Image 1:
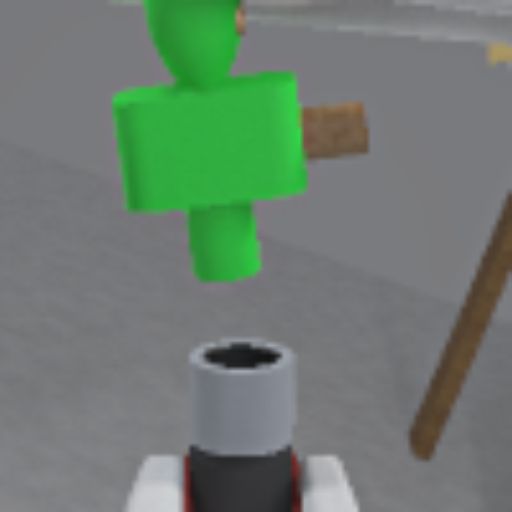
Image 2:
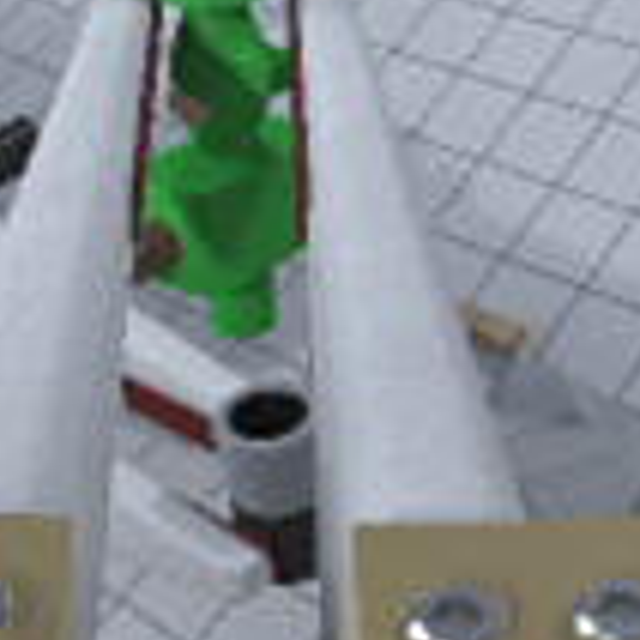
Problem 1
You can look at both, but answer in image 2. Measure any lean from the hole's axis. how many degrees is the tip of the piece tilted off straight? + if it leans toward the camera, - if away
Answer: +5.4°

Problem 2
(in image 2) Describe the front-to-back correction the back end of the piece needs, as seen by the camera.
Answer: Leaning toward the camera

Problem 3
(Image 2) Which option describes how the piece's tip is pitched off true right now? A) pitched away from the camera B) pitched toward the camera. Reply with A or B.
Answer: B

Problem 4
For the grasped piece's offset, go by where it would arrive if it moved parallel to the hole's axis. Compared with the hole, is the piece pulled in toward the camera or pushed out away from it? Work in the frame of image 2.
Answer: Pushed out

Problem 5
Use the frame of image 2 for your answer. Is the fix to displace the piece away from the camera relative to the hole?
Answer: No

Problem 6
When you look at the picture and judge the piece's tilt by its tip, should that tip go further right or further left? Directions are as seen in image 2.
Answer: The tip should go further right.
